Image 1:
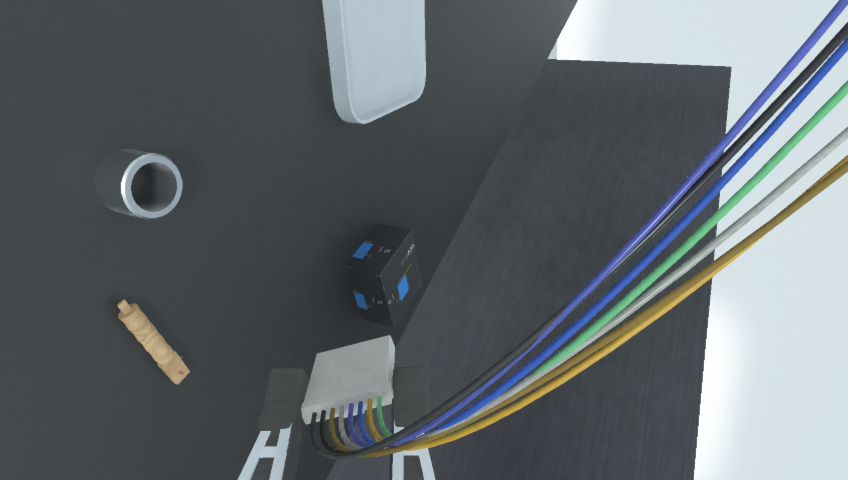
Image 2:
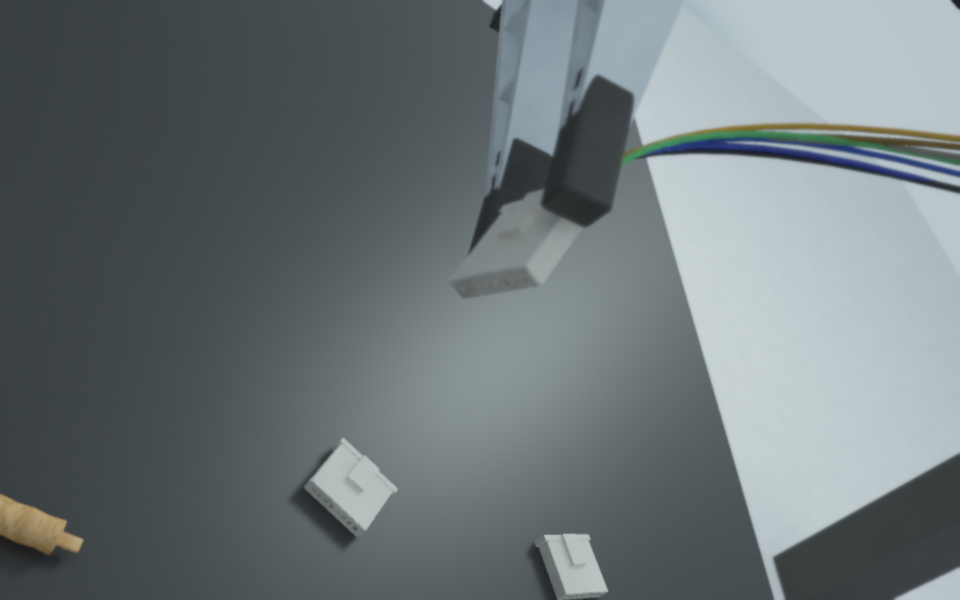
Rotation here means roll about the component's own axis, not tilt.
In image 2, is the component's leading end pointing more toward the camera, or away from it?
toward
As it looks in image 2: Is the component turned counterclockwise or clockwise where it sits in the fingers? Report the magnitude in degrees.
16° clockwise
